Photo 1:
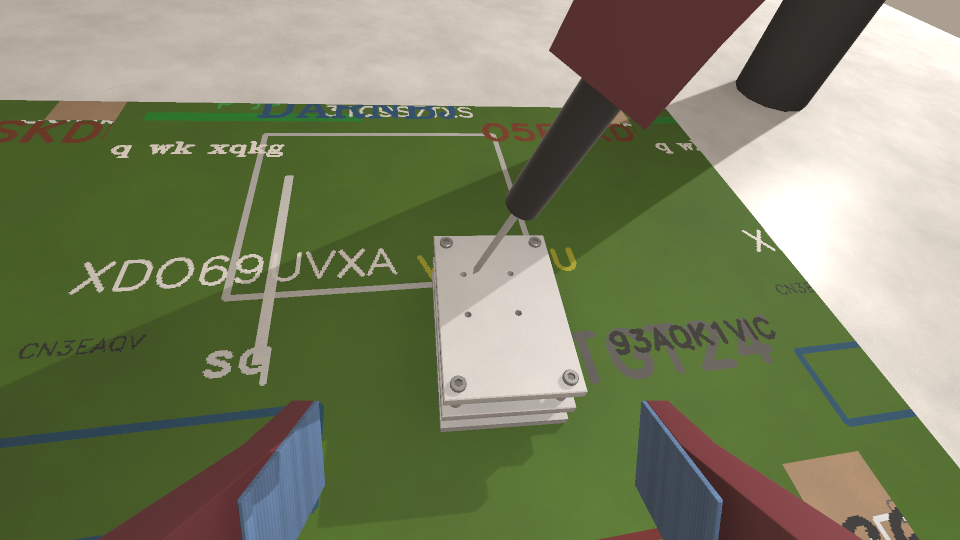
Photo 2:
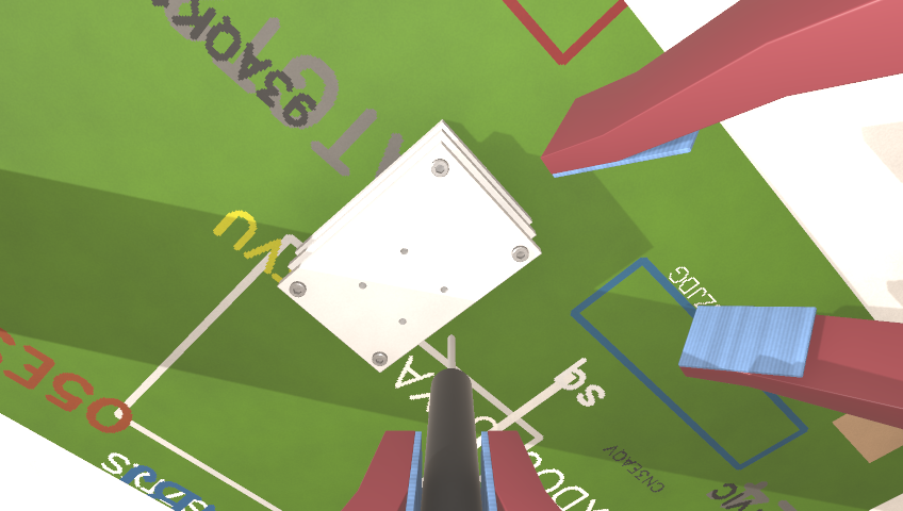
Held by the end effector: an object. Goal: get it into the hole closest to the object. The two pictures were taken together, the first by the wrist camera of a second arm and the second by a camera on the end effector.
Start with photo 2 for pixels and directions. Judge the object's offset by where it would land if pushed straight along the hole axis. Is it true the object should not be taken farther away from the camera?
No
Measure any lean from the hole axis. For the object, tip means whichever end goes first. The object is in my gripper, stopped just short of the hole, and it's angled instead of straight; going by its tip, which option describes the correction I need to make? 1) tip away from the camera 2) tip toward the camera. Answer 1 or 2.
2
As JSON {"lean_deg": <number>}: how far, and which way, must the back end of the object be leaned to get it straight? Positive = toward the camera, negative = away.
{"lean_deg": -17}
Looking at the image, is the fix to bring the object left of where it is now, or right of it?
The fix is to bring it left.
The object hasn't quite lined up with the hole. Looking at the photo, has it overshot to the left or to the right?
It has overshot to the right.
